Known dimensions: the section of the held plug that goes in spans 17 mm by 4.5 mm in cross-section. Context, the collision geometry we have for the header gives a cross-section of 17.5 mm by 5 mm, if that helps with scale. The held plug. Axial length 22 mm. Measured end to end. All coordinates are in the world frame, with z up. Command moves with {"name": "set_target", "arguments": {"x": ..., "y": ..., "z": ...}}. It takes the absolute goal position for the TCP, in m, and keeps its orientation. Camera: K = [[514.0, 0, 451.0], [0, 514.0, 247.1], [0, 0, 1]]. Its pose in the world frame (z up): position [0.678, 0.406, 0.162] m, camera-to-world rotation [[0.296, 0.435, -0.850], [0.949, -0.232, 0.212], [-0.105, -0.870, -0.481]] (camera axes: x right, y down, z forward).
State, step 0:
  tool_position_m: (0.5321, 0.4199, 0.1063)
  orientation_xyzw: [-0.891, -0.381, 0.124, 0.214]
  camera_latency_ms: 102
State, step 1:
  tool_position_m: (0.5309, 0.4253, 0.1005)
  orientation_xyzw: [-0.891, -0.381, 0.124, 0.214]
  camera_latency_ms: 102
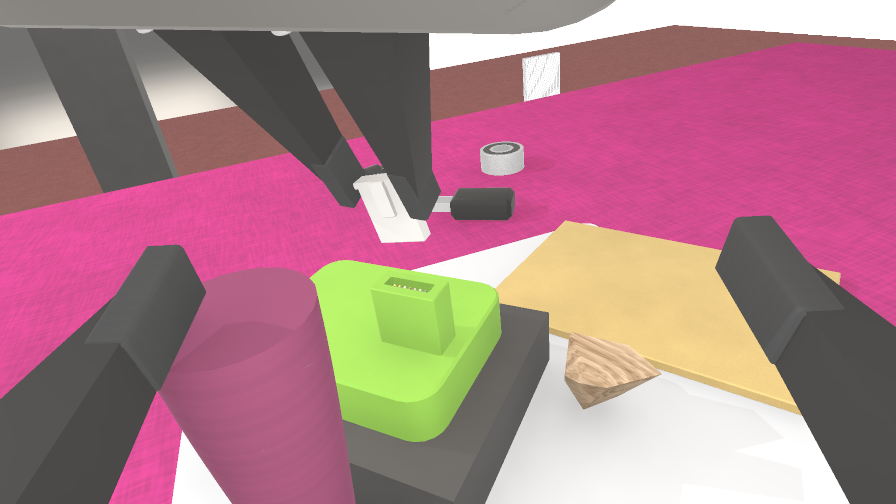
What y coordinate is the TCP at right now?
0.4253 m
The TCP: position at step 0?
(0.5321, 0.4199, 0.1063)
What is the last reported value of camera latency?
102 ms
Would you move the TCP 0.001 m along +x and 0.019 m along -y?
{"name": "set_target", "arguments": {"x": 0.5319, "y": 0.4063, "z": 0.1005}}
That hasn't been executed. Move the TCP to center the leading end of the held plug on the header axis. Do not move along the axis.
{"name": "set_target", "arguments": {"x": 0.5297, "y": 0.4240, "z": 0.1005}}
